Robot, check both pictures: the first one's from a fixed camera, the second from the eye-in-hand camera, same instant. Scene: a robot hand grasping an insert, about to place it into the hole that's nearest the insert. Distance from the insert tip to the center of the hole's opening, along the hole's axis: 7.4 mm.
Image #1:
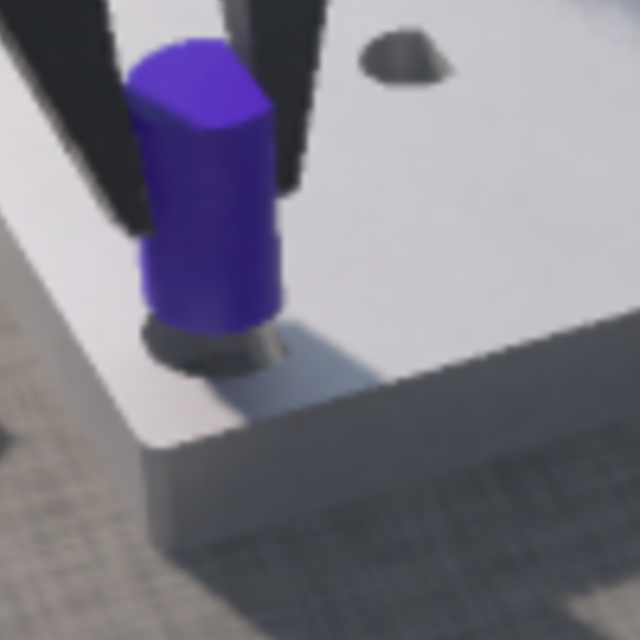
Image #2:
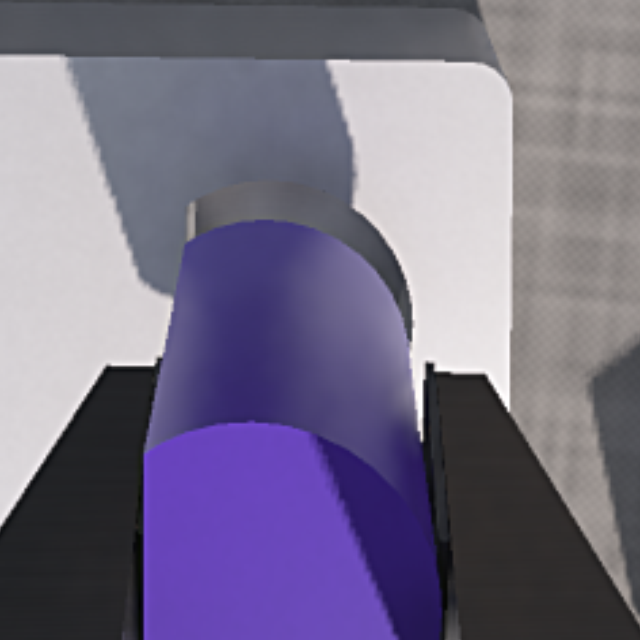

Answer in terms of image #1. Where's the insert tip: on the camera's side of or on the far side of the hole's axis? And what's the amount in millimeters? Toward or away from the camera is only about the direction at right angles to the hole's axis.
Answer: Far side, 0.2 mm
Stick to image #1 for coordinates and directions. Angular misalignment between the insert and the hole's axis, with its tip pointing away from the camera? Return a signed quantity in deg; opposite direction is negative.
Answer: 0
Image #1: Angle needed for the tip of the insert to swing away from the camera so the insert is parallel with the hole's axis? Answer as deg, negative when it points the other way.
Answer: 0
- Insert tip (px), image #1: (219, 286)
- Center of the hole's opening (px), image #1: (222, 329)
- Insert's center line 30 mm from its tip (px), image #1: (205, 111)
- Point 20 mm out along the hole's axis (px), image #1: (213, 215)
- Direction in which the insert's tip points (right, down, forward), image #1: [0.08, 0.77, 0.64]
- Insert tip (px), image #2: (265, 361)
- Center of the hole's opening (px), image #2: (269, 321)
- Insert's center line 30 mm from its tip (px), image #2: (253, 566)
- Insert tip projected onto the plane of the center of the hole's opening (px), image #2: (268, 323)
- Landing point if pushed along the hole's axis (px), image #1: (222, 328)
